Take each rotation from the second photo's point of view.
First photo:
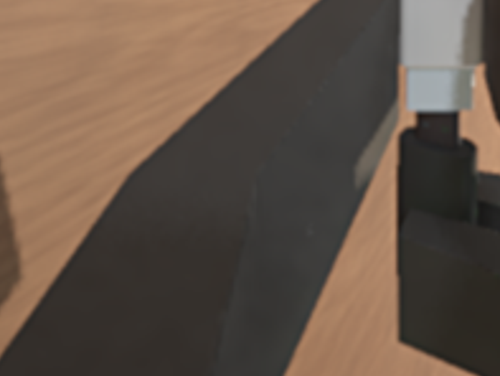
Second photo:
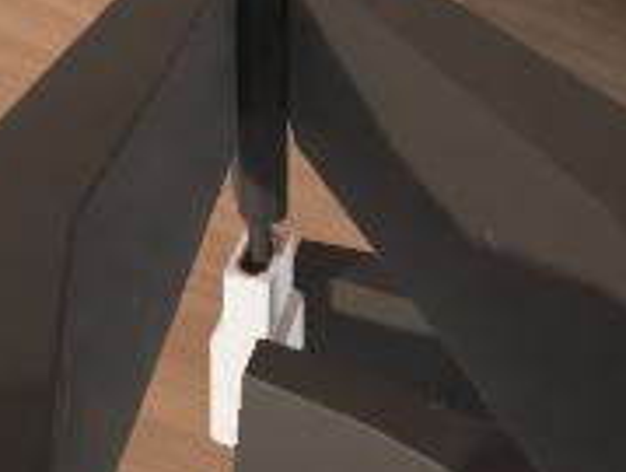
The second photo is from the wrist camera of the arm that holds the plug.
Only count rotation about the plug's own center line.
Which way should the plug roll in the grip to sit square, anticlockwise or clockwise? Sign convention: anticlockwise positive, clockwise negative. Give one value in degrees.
-2
